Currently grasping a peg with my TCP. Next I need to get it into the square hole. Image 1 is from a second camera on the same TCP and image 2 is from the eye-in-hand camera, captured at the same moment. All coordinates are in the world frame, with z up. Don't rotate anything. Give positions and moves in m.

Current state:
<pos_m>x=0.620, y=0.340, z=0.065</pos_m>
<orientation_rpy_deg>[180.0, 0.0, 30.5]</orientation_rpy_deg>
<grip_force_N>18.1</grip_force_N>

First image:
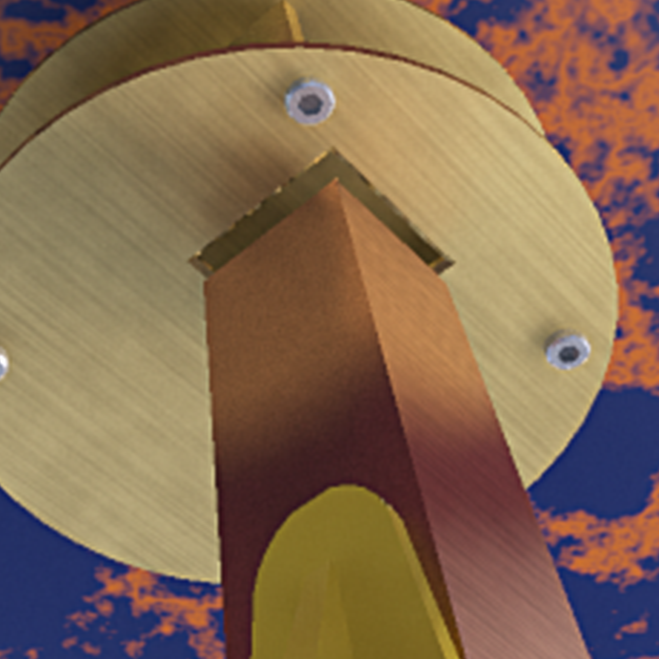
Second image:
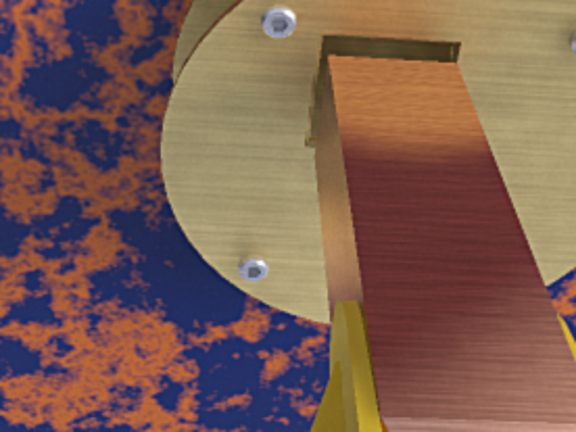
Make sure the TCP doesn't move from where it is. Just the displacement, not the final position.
x=0.000, y=0.000, z=0.000
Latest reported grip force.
18.1 N
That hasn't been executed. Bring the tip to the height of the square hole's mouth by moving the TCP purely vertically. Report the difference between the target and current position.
x=0.000, y=0.000, z=-0.004
